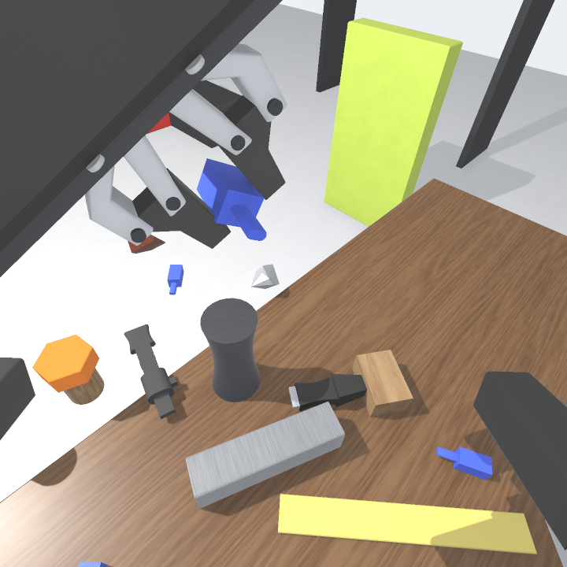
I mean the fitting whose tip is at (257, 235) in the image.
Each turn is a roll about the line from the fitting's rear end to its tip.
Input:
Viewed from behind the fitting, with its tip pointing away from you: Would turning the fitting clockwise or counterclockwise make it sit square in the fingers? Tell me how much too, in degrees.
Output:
30 deg counterclockwise
